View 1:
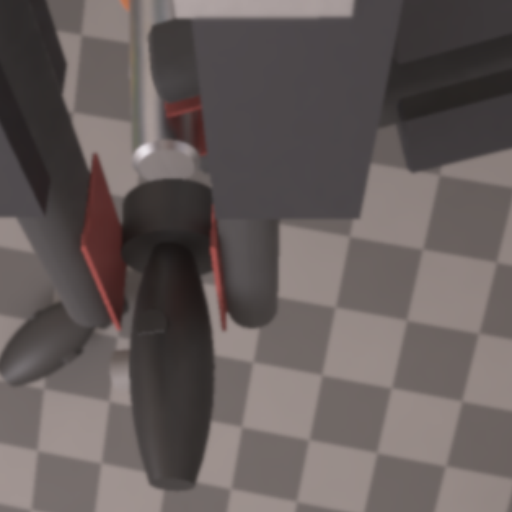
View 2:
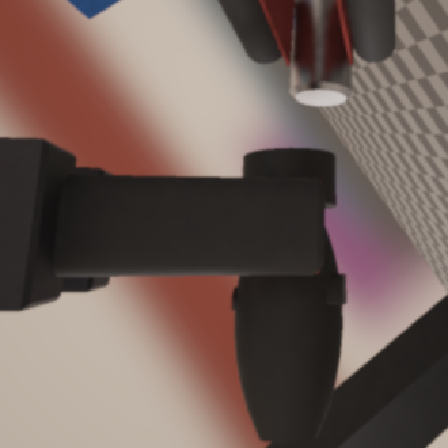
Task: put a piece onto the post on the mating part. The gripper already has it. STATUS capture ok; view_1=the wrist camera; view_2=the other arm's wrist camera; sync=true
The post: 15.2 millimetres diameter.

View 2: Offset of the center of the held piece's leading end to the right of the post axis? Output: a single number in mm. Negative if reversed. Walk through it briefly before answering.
Leading end at (289, 156), post at (320, 98)
Gap along the axis ≈ 15.0 mm
Pushed straight on, it lands at (293, 94)
Its miss has a component of 27.9 px left
Scale that way ≈ 4.2 px/mm
Offset = 27.9 / 4.2 = 6.6 mm
Answer: -6.6
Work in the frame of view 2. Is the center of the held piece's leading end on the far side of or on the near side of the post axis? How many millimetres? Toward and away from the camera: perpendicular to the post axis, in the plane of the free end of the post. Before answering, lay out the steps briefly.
View 2: leading end at (289, 156), post at (320, 98)
View 1: leading end at (174, 205), post at (166, 167)
Let g be the gap along the axis, d the offset away from view 2's camera, and s the offset to the right in view 2
s ≈ -6.7 mm
In view 2 it looks 13.5 mm out along the axis: 0.95 g + 0.32 d + 0.01 s = 13.5
In view 1 it looks 1.2 mm across the axis (right is positive): -0.99 d + 0.16 s = 1.2
Solving: g = 15.1 mm, d = -2.3 mm
Answer: 2.3 mm to the near side
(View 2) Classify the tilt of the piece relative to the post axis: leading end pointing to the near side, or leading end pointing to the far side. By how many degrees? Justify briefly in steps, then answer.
If it were straight, the piece would be seen about 77° from end-on
It's seen about 80° from end-on
Its back end leans 80 - 77 = 3° to the far side, so its leading end points to the near side
Answer: 3 degrees to the near side
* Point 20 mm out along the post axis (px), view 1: (169, 244)
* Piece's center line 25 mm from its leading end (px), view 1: (173, 317)
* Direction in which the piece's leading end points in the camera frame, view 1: [-0.02, -0.93, 0.37]
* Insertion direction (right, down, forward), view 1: [-0.07, -0.91, 0.42]
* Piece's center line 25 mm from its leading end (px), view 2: (289, 270)
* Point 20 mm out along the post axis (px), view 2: (317, 180)
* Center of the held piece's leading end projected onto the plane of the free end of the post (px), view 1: (171, 147)
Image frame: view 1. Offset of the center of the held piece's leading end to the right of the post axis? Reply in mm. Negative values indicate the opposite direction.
1.2
